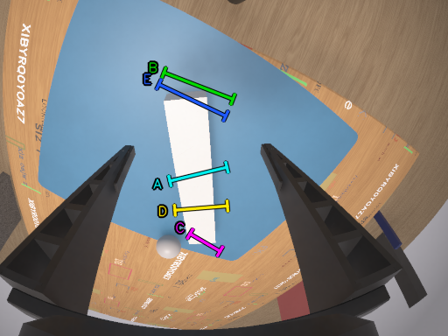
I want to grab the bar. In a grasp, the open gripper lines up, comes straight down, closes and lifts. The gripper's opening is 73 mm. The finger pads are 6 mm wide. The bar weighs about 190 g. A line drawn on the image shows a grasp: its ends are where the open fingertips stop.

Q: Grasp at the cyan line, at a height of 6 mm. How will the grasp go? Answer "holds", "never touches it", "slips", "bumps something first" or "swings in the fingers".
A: holds
